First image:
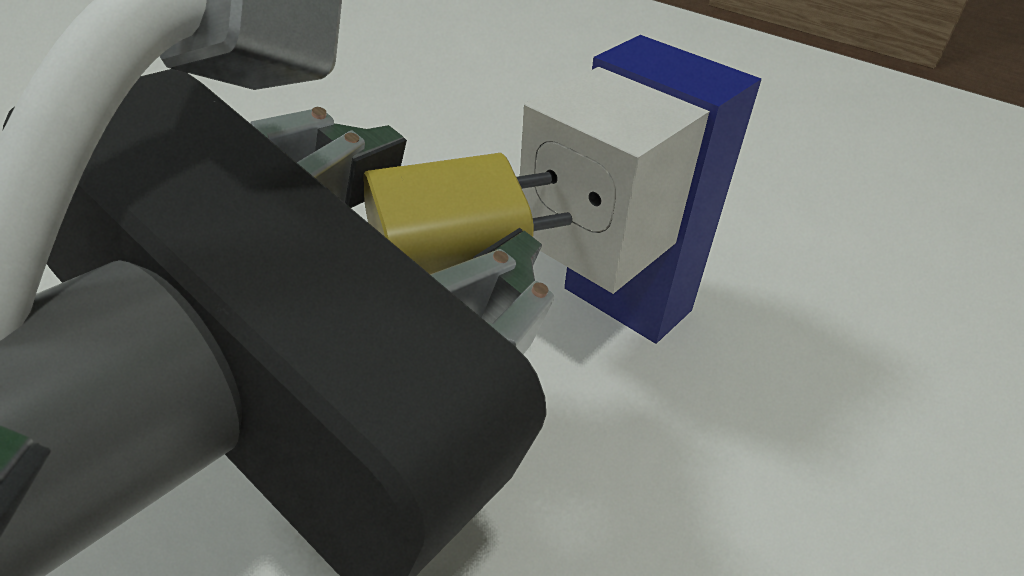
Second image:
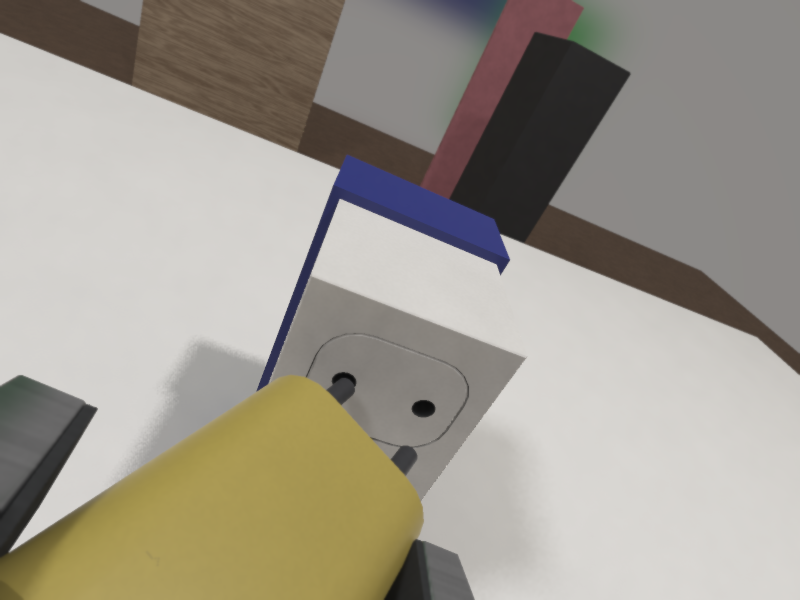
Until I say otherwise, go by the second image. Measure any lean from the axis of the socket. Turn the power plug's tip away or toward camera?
toward

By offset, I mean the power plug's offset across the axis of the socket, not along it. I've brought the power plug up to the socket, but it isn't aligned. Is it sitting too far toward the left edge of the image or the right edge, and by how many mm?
The left edge, 1.1 mm

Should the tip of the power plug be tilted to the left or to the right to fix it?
The tip should be tilted to the left.

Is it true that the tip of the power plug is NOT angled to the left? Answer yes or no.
yes

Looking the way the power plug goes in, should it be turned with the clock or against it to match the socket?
Against it

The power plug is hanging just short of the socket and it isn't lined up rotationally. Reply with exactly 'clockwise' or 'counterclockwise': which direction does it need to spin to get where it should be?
counterclockwise

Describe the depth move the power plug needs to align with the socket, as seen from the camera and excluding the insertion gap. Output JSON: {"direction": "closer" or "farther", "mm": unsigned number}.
{"direction": "closer", "mm": 1.2}

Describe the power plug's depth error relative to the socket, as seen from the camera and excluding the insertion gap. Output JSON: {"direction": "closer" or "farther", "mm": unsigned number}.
{"direction": "farther", "mm": 1.2}
